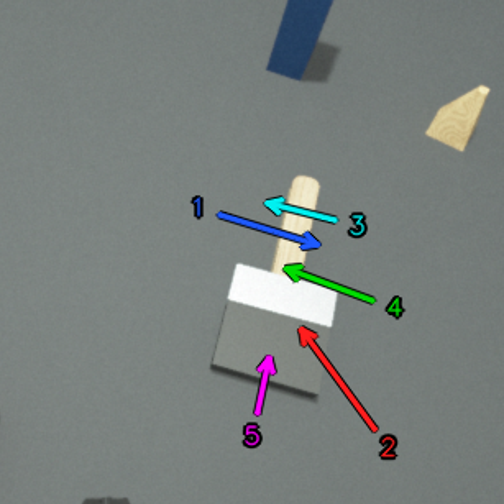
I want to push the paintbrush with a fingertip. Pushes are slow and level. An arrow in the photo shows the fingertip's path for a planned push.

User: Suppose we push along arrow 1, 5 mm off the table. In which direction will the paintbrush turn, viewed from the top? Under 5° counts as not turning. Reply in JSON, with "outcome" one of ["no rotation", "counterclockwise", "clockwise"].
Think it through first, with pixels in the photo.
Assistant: The push goes from (219, 214) to (317, 244).
In the photo, it goes mostly right.
The center of mass is at (280, 296).
The push's line passes above the center of mass.
Pushing right, above the center of mass, turns it clockwise.
Answer: {"outcome": "clockwise"}
